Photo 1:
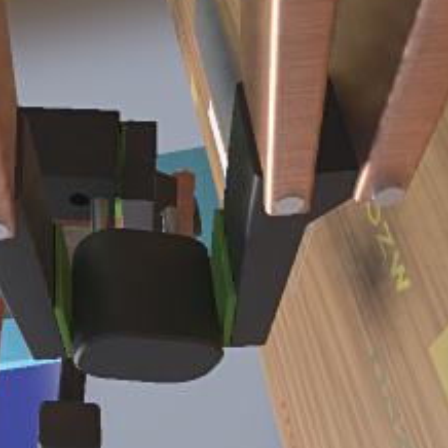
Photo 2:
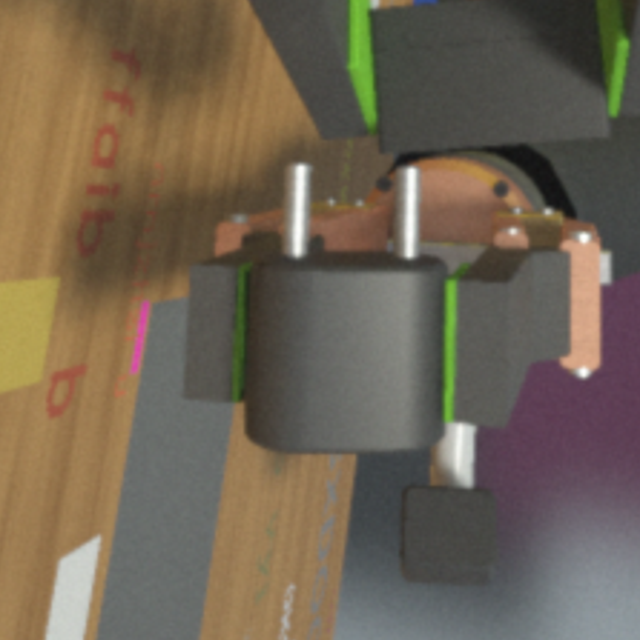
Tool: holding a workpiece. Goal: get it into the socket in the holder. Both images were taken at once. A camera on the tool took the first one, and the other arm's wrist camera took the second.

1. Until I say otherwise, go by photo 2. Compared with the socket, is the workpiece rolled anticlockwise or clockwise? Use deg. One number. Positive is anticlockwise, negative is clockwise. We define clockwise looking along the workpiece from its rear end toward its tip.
-14.9

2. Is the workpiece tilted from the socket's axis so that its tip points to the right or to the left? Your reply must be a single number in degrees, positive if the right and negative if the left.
6.3

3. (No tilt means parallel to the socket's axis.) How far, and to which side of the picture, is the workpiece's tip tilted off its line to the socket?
6.3° to the right

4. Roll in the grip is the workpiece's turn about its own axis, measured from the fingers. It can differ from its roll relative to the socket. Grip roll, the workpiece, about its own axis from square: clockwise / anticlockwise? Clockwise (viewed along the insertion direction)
Clockwise

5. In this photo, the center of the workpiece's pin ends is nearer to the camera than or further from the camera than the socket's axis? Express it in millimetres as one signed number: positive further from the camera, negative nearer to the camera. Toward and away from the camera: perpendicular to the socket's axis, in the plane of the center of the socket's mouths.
1.9

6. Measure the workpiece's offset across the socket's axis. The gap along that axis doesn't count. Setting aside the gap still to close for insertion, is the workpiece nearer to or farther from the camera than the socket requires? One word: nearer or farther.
farther
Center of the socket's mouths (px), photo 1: (43, 198)
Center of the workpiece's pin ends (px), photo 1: (135, 205)
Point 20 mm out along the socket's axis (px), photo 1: (34, 261)
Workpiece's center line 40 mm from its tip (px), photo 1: (147, 345)
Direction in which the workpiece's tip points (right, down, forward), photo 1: [-0.01, -0.83, 0.55]
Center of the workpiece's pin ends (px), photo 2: (353, 164)
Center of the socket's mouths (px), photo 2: (493, 145)
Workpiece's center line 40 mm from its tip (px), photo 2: (345, 407)
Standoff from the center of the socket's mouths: 1.3 mm
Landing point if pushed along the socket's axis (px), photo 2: (353, 156)
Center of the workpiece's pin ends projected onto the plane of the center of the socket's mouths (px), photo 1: (135, 201)

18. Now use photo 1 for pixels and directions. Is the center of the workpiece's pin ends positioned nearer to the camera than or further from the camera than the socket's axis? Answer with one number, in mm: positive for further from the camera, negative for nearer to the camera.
-2.2

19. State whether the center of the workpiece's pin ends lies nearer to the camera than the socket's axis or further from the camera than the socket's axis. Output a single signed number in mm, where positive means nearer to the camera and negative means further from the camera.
2.2
